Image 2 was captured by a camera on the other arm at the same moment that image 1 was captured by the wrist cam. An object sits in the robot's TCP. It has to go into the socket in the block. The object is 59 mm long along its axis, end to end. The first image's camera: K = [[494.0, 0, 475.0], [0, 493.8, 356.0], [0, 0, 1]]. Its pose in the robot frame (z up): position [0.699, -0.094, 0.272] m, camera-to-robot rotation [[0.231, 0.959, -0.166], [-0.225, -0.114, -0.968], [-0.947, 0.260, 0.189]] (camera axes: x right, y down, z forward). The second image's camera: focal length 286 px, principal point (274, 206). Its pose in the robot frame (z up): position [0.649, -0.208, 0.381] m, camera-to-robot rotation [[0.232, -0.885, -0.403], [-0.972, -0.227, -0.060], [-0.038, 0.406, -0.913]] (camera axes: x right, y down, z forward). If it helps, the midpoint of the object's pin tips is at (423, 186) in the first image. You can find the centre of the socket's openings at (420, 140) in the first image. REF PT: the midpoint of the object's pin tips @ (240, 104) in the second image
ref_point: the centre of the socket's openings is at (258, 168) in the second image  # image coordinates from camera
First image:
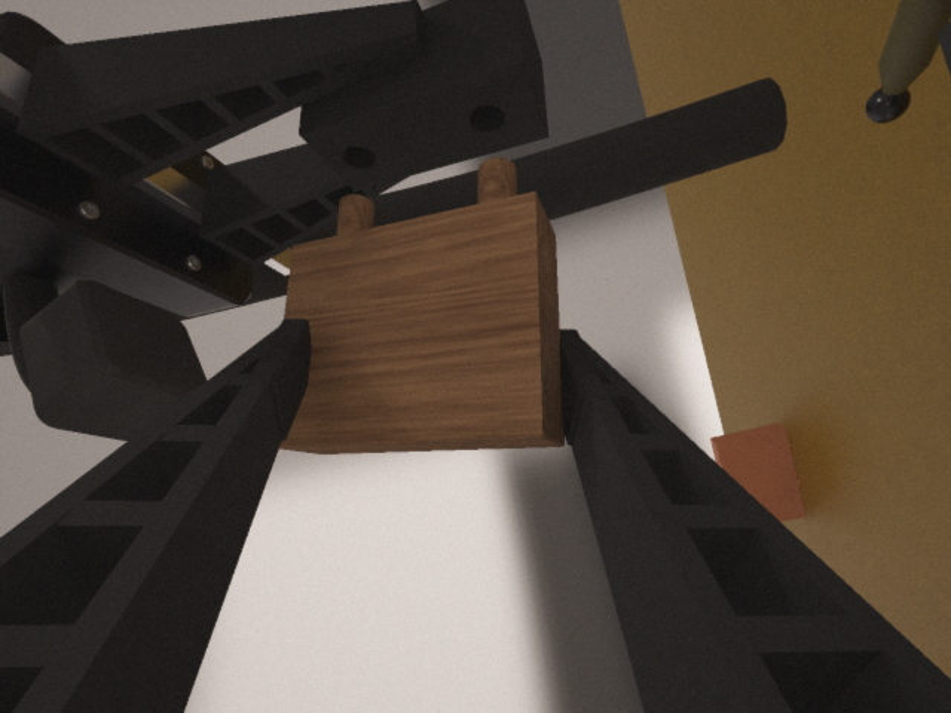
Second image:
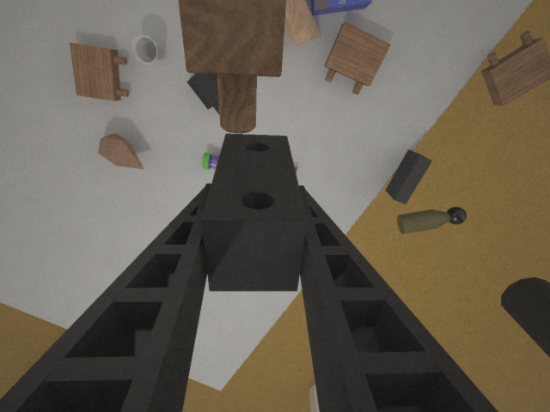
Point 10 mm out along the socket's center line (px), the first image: (420, 174)
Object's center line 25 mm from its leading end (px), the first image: (418, 286)
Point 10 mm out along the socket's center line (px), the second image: (258, 137)
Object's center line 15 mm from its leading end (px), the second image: (239, 45)
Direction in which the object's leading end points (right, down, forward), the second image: [-0.06, 0.81, 0.59]
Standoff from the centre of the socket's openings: 18.2 mm
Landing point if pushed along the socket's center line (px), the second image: (241, 162)
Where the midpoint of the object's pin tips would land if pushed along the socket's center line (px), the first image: (423, 122)
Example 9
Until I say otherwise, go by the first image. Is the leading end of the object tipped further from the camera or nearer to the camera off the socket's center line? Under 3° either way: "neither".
neither
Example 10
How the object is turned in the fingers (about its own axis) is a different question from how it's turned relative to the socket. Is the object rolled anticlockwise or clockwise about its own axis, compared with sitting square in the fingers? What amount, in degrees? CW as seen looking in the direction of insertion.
27° anticlockwise
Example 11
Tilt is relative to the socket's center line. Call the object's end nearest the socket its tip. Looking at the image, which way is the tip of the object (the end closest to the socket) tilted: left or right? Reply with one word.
right
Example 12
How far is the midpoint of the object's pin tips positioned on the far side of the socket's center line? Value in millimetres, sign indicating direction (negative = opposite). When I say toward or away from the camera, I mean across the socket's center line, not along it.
-6.4
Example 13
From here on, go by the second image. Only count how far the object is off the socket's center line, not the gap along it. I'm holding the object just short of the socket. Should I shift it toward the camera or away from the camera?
I should shift it toward the camera.
